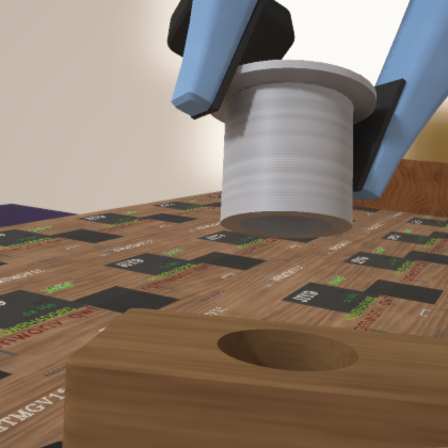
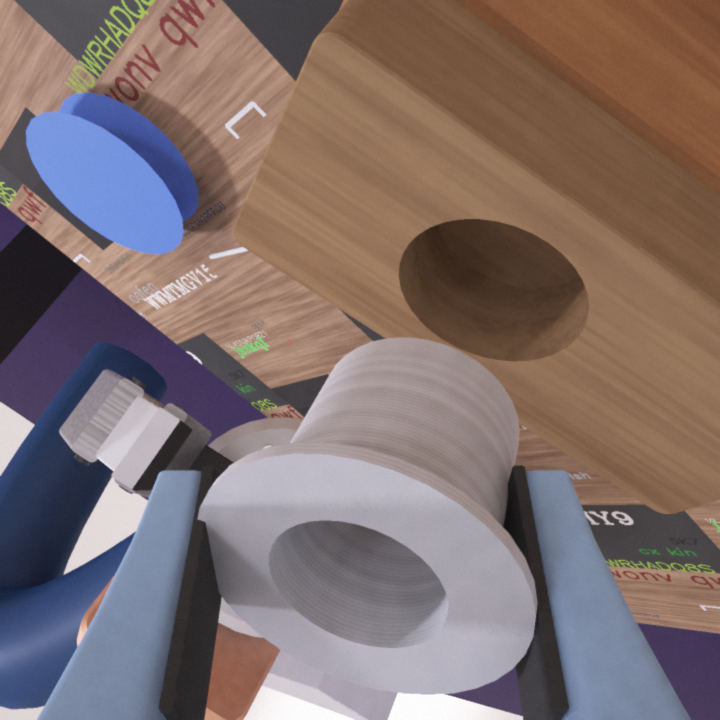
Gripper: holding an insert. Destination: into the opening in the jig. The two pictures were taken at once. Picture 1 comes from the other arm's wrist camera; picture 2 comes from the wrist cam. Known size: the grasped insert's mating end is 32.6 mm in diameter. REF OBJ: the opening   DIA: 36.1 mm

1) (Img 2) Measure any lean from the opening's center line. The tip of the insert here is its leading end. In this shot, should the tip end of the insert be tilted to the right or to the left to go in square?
It should be tilted to the right.
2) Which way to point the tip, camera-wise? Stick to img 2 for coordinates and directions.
Toward the camera.
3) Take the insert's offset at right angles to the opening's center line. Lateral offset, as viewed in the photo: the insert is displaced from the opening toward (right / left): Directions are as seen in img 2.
Left
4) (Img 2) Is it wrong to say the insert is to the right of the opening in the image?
Yes
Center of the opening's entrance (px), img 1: [287, 348]
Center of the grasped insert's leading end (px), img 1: [285, 226]
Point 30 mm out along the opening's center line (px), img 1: [297, 231]
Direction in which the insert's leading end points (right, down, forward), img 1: [-0.04, 0.98, -0.17]
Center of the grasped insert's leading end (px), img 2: [417, 422]
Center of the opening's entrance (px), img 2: [489, 296]
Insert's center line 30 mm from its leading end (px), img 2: [363, 566]
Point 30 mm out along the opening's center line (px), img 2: [439, 423]
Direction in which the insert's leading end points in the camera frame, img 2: [0.29, -0.55, 0.78]
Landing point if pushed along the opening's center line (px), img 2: [472, 290]
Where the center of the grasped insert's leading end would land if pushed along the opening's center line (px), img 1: [275, 348]
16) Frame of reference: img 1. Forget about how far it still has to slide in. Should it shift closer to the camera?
No
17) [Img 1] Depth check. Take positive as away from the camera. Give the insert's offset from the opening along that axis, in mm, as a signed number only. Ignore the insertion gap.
-1.2
